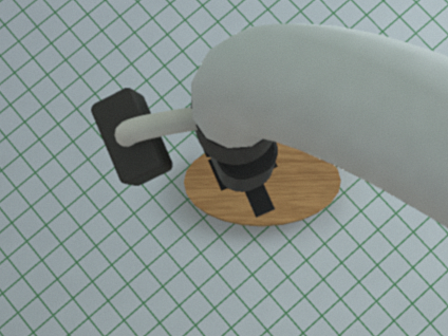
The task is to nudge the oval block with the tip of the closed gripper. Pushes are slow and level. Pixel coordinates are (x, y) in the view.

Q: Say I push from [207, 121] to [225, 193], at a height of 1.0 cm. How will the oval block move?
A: It slides, and turns counterclockwise by about 30° (seen from above).
